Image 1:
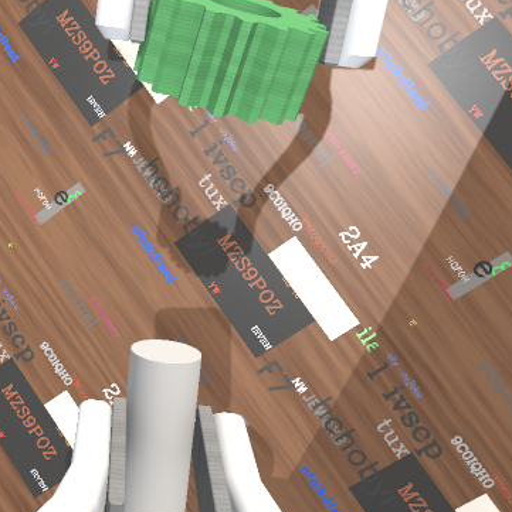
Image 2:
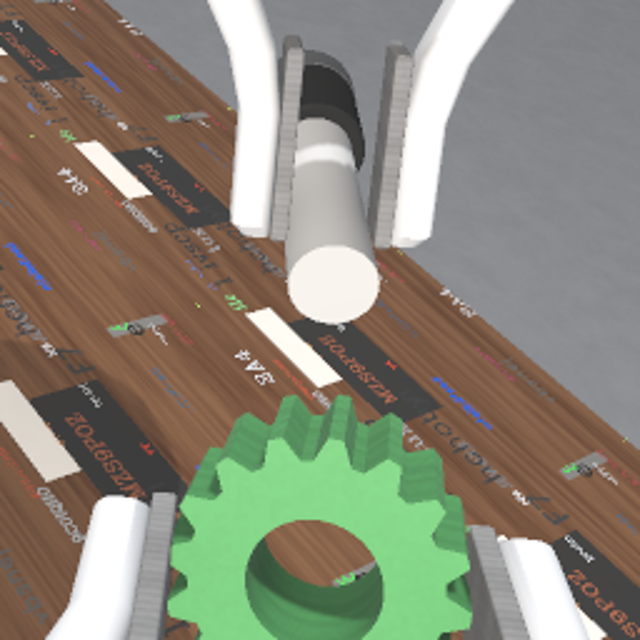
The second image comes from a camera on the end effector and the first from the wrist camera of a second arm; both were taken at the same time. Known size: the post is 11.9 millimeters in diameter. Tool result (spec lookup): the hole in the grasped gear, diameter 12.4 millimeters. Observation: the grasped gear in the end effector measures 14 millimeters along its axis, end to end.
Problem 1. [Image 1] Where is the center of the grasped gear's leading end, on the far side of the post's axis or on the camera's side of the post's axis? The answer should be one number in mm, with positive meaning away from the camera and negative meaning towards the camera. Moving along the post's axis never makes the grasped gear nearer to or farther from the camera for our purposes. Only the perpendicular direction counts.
3
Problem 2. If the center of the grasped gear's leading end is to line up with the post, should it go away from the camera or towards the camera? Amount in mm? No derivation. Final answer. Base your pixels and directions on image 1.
3 mm towards
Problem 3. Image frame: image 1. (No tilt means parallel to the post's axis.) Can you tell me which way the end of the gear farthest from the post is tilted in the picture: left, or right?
Right
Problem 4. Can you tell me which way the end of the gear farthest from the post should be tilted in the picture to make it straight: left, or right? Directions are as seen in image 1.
Left
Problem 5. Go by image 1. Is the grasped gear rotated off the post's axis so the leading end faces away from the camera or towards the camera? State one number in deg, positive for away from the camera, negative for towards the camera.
18
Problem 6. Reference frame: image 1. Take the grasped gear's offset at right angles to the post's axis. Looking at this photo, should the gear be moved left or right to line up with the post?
It should be moved left.
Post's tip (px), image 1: [166, 351]
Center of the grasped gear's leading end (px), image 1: [215, 90]
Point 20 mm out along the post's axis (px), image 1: [177, 234]
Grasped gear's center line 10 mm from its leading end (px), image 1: [234, 30]
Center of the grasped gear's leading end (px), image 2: [324, 527]
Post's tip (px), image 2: [333, 285]
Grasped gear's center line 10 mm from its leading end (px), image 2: [316, 568]
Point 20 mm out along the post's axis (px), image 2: [346, 372]
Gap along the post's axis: 44 mm
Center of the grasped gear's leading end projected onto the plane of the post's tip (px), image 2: [301, 299]
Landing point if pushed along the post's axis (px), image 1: [188, 348]
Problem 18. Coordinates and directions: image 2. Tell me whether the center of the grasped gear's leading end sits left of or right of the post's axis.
Left
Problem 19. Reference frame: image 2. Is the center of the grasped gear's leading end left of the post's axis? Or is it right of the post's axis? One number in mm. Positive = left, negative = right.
4
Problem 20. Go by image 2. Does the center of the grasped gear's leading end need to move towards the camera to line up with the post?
Yes
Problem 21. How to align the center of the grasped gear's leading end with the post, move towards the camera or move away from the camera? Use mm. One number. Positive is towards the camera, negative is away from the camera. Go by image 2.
2
